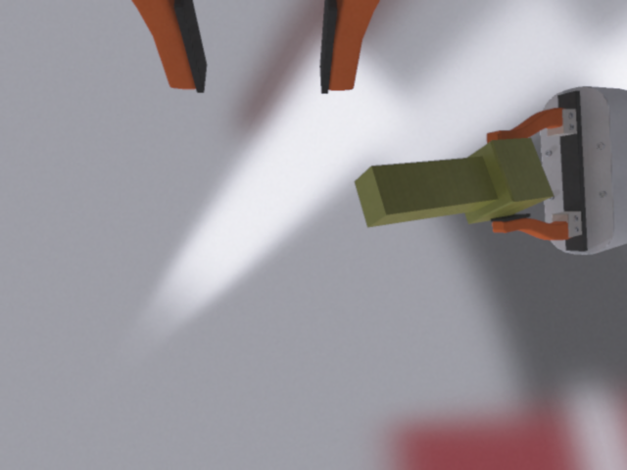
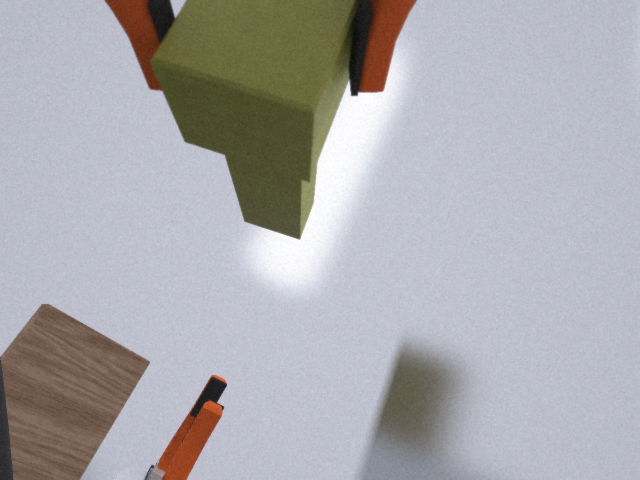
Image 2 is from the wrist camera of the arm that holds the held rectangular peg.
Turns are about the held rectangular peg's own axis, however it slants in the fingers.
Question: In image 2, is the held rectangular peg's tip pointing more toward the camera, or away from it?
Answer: Away

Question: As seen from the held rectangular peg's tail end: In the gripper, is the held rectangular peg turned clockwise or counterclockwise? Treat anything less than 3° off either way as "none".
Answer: Clockwise

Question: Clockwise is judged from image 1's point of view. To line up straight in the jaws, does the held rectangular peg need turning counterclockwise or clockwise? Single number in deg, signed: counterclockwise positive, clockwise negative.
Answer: -20

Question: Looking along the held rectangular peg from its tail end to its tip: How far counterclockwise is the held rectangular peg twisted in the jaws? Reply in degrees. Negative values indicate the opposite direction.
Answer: -20

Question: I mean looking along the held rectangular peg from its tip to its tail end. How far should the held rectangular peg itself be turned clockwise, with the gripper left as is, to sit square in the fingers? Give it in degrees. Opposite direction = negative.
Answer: 20
